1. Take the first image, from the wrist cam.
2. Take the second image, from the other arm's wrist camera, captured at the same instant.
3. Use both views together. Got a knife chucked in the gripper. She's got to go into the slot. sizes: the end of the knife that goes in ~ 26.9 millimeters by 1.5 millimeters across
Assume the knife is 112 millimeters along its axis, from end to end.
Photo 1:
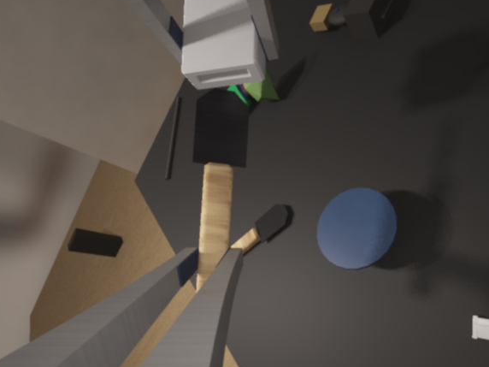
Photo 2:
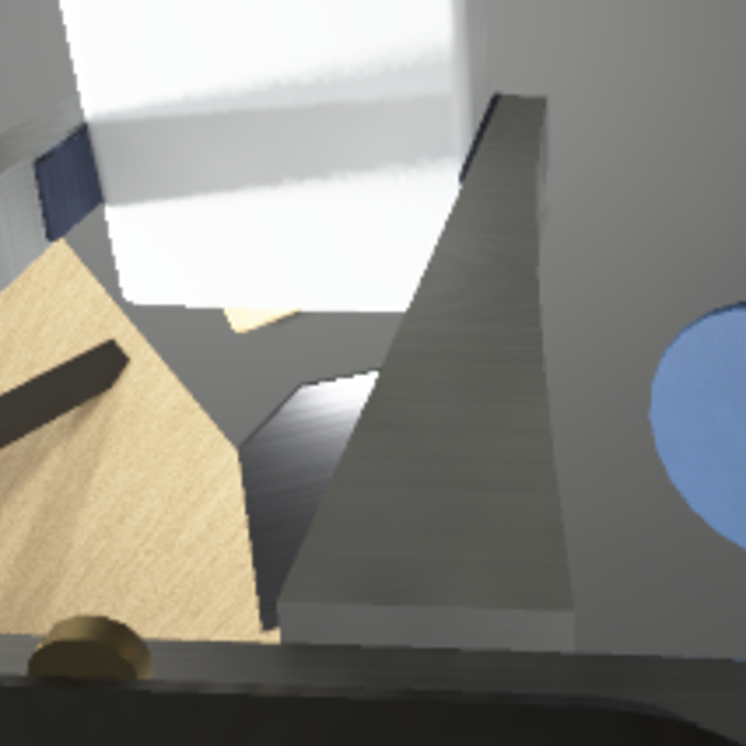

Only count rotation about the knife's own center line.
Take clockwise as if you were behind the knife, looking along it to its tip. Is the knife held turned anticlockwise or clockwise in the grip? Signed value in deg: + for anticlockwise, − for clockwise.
-10.6
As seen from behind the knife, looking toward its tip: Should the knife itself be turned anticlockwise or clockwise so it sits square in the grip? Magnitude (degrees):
Anticlockwise, 10.6 deg
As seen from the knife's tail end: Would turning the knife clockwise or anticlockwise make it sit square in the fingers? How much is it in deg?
Anticlockwise, 10.6 deg
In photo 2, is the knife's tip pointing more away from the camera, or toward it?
Toward
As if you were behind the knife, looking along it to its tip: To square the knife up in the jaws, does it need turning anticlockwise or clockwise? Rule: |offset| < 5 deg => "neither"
Anticlockwise
